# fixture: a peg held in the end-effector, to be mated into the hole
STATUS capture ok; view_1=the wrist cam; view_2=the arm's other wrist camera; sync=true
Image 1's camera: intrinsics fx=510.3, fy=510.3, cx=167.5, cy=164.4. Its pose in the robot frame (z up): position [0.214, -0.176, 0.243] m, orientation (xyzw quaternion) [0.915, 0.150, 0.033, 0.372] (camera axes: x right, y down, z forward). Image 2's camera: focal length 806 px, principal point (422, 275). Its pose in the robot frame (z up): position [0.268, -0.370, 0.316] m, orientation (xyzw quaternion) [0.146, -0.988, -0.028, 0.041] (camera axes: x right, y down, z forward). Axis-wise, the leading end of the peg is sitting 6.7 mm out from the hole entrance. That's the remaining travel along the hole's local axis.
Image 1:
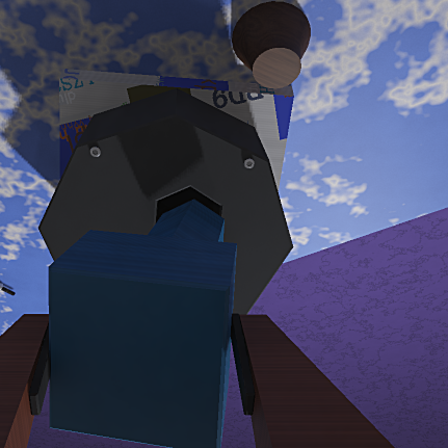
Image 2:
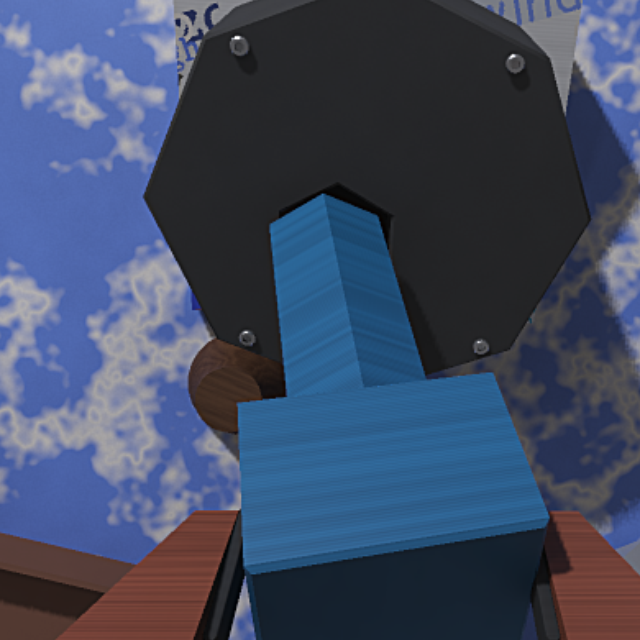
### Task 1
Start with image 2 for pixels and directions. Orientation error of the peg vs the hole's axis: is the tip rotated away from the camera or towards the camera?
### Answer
towards
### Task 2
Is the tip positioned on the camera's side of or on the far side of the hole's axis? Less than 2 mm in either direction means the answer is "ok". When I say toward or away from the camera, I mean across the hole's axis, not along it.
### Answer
camera's side
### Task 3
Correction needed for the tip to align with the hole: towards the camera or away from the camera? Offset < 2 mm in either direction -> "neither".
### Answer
away
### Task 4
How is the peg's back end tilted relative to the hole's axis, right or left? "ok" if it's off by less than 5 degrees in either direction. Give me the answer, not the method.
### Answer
right
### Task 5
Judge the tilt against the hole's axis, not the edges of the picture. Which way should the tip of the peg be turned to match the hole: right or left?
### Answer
Right
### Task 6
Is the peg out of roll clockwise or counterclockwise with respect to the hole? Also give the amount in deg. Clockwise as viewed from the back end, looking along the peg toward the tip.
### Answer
counterclockwise, 3 degrees
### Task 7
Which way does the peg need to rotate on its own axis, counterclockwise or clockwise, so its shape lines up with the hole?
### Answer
clockwise
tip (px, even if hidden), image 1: (192, 232)
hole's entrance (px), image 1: (187, 220)
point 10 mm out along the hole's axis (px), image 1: (187, 230)
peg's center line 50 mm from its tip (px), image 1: (175, 271)
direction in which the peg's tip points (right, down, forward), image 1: [0.18, -0.17, 0.97]
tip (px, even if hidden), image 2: (324, 243)
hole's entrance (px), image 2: (336, 243)
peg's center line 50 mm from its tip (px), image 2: (348, 364)
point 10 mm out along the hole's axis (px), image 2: (334, 258)
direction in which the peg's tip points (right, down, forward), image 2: [-0.20, -0.60, 0.77]
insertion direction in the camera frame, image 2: [-0.05, -0.44, 0.90]
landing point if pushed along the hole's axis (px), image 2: (326, 233)
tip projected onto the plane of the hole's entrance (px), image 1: (192, 226)
